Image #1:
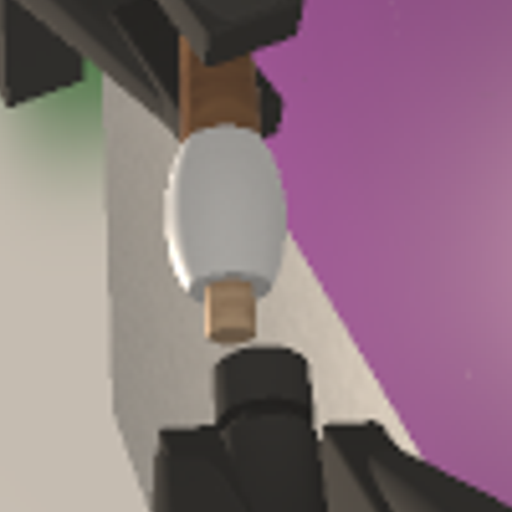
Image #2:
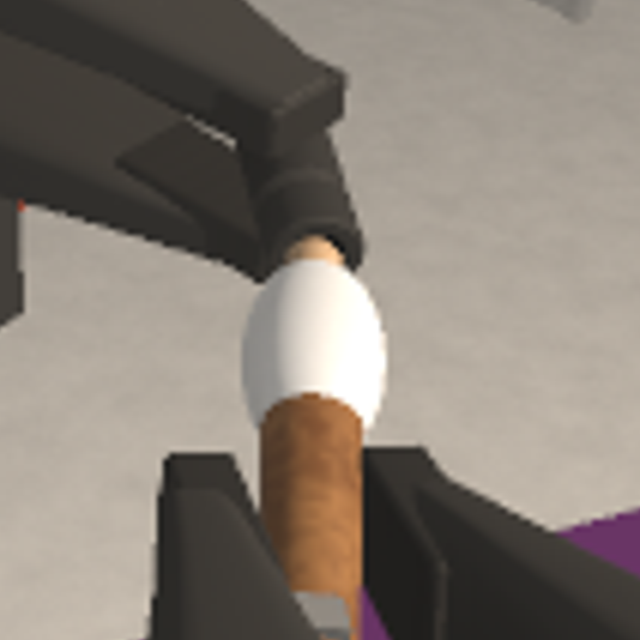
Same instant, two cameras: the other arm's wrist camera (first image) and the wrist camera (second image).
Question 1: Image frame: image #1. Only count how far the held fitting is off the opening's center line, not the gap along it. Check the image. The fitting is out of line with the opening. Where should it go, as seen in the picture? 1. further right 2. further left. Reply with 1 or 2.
1
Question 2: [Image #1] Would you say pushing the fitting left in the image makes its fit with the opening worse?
Yes
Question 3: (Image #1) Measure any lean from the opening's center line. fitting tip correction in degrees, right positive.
3
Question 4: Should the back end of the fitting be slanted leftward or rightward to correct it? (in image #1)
It should be slanted leftward.
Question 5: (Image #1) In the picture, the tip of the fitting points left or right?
left
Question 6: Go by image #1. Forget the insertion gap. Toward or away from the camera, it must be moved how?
Away from the camera
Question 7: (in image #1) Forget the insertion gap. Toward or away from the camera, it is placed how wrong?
Too much toward the camera
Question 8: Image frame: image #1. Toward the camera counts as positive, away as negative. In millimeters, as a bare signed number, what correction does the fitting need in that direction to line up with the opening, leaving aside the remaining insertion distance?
-2
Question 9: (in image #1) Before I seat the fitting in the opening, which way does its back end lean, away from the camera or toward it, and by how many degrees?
Toward the camera, by 10 degrees.
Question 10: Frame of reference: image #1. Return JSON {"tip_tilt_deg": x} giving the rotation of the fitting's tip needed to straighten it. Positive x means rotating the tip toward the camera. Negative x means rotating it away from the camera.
{"tip_tilt_deg": 10}
